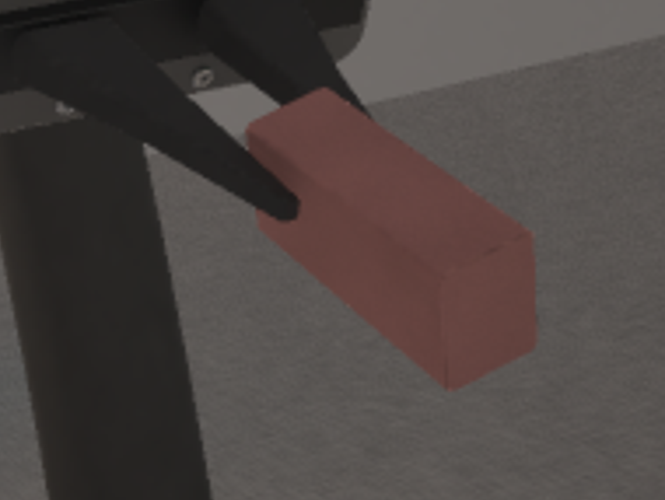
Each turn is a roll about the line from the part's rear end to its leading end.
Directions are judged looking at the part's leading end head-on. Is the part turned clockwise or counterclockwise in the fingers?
counterclockwise
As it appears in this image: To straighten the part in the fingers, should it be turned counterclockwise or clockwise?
clockwise
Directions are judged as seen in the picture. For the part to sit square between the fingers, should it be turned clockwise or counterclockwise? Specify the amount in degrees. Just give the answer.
clockwise, 14.2°
